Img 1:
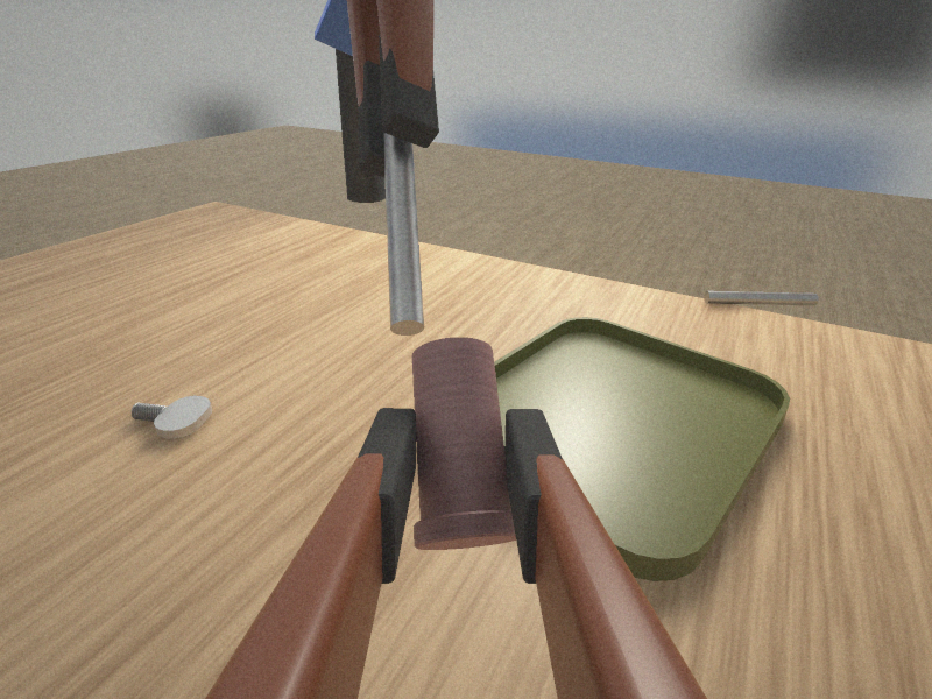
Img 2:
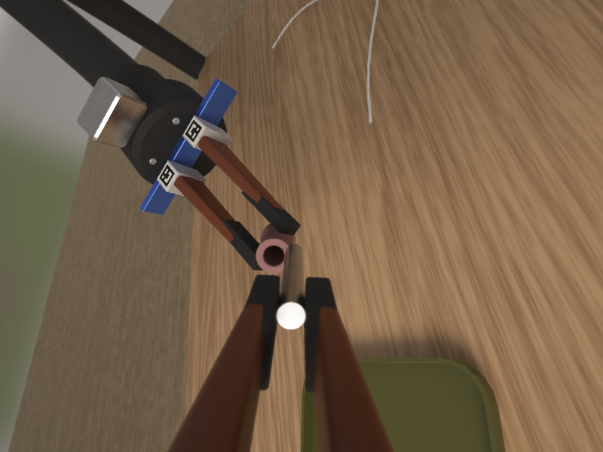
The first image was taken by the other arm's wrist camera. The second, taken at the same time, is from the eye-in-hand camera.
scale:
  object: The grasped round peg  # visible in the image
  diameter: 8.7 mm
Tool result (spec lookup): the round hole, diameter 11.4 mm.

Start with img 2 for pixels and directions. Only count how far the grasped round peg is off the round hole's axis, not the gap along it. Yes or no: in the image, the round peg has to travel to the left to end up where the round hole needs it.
Yes
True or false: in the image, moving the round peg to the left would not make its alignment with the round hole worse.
True
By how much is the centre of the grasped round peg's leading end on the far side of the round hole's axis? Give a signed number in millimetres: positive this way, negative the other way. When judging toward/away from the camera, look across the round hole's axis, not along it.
-7
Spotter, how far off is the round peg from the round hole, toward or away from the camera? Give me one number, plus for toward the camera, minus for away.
+7 mm
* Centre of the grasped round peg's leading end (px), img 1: (407, 328)
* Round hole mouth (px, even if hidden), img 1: (452, 354)
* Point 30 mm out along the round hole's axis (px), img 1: (443, 249)
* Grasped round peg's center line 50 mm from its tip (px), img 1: (399, 175)
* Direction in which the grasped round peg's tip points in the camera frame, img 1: [0.09, 0.90, -0.42]
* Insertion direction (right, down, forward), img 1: [0.09, 0.90, -0.42]
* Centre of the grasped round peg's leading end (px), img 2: (294, 252)
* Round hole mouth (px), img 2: (273, 256)
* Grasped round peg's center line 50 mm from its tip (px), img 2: (292, 287)
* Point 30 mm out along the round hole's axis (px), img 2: (269, 274)
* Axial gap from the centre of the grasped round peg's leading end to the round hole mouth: 11 mm
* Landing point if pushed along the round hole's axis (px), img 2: (294, 246)
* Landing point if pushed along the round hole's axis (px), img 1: (409, 368)
